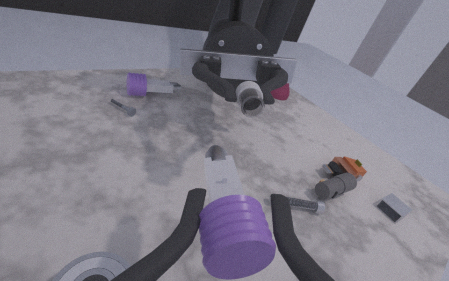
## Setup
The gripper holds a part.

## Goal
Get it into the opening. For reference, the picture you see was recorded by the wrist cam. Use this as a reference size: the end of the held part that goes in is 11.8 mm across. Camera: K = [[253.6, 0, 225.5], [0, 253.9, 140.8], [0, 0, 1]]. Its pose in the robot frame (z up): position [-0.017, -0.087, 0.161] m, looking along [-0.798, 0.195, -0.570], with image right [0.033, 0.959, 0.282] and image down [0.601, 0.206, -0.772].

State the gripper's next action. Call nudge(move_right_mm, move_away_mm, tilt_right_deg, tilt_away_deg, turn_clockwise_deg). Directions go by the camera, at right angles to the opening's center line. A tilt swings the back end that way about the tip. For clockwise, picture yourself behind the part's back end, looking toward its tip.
nudge(26.0, -7.2, -6, -6, 0)
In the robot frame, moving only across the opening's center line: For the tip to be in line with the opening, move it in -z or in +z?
+z
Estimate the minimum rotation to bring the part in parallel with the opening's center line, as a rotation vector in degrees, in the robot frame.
[1, -2, -8]
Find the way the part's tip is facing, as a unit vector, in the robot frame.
[-0.99, -0.14, -0.05]
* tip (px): (214, 149)
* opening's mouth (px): (252, 107)
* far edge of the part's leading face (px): (216, 154)
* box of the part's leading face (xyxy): [208, 144, 220, 154]
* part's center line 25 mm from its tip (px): (222, 182)
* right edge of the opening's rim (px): (262, 105)
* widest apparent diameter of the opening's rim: 20 px
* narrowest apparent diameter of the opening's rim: 18 px
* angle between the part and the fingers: 15.3°
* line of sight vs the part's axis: 39.0°
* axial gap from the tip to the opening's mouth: 27.8 mm
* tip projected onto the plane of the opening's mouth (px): (213, 125)
